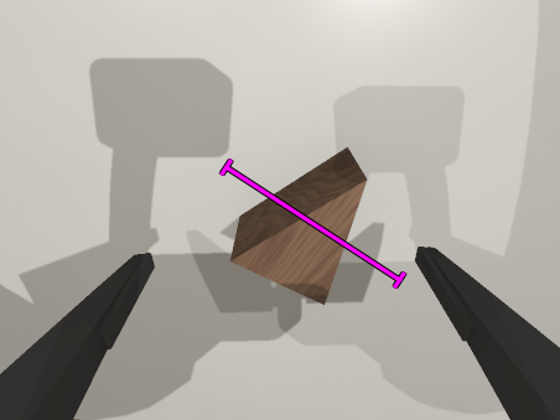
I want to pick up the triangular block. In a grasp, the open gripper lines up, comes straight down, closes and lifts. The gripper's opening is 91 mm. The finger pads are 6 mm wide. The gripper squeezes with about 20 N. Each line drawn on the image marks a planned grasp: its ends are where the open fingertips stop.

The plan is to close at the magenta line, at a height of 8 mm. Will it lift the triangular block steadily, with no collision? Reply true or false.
true
